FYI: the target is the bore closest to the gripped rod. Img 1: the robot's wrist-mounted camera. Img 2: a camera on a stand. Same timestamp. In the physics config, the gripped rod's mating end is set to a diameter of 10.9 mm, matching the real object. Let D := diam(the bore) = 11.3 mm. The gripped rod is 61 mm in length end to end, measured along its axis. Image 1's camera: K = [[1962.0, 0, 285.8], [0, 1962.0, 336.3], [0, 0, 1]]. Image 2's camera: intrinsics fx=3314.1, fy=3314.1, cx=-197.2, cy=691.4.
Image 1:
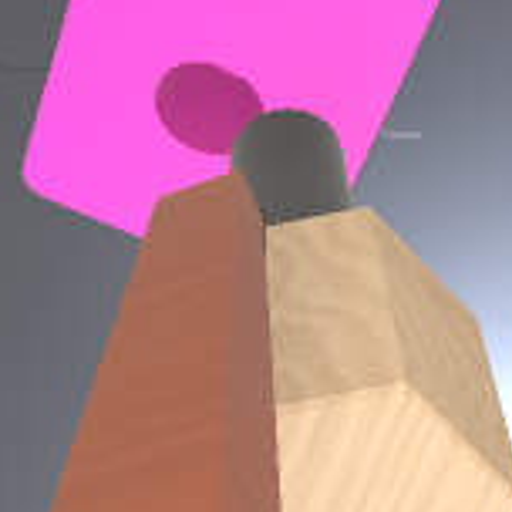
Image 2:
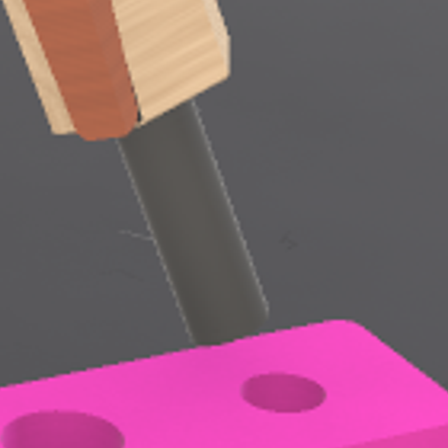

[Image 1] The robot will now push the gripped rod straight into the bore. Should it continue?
No. Swing the gripped rod's rear end 11 degrees left and 20 degrees away from the camera, pivoting on its leading end. Shift the gripped rod 8.8 mm left and 3.6 mm away from the camera. Then slide it straight in.
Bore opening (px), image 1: (209, 109)
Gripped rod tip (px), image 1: (286, 161)
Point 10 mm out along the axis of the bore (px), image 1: (179, 172)
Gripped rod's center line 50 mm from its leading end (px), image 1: (324, 454)
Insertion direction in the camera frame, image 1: [0.25, -0.67, 0.69]
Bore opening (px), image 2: (282, 392)
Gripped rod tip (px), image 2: (229, 325)
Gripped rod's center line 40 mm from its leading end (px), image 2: (129, 51)
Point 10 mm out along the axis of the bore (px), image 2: (289, 323)
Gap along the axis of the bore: 6.4 mm
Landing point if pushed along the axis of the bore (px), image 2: (226, 369)
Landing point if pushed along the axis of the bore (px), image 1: (303, 120)
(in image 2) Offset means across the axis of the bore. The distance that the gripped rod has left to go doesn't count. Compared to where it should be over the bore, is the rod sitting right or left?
left
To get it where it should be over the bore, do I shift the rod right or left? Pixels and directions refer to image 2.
right
